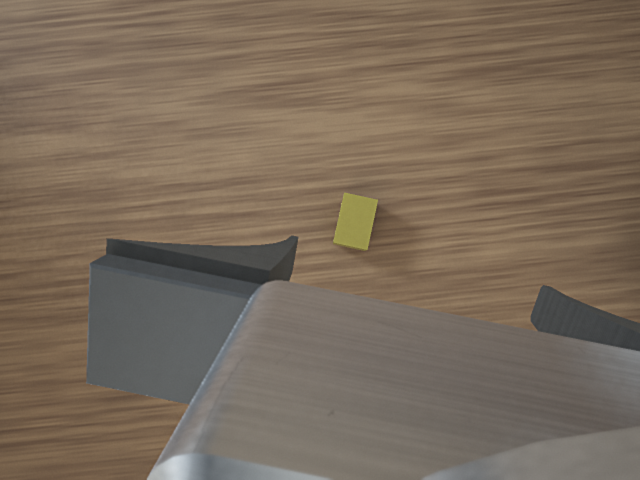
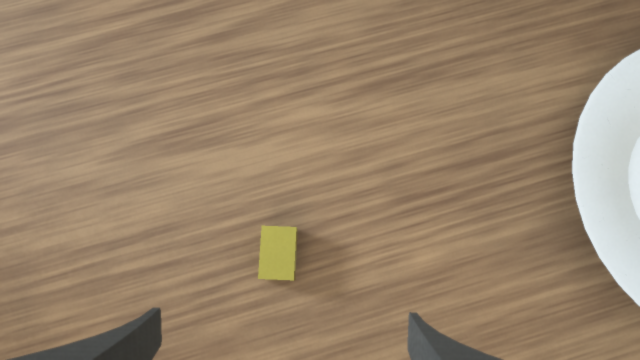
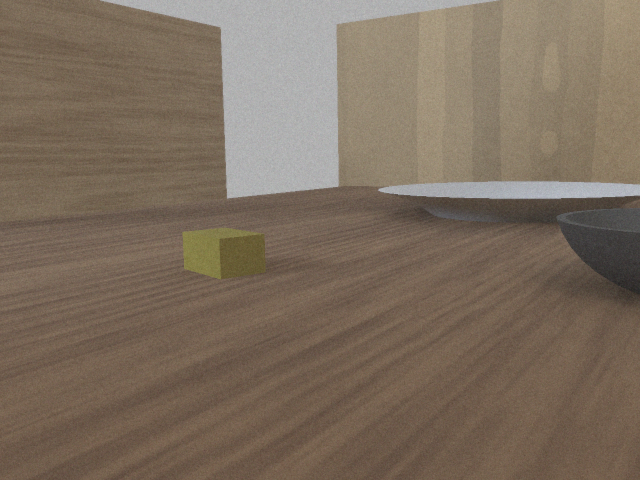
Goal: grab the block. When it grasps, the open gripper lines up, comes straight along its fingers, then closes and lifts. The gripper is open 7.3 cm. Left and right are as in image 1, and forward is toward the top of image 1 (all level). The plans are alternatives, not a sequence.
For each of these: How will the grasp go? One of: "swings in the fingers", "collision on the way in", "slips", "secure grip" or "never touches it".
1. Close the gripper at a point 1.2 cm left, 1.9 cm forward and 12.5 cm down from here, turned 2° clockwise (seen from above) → secure grip
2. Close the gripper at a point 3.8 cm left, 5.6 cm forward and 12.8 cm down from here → collision on the way in
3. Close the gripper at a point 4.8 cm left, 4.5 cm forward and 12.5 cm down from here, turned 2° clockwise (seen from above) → collision on the way in
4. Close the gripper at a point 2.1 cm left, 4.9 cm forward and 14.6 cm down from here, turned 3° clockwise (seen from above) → collision on the way in
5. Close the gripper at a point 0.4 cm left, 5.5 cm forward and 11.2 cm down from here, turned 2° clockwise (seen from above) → never touches it
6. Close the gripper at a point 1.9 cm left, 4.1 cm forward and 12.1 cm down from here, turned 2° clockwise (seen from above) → secure grip
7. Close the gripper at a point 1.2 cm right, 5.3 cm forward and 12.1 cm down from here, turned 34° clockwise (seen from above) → never touches it
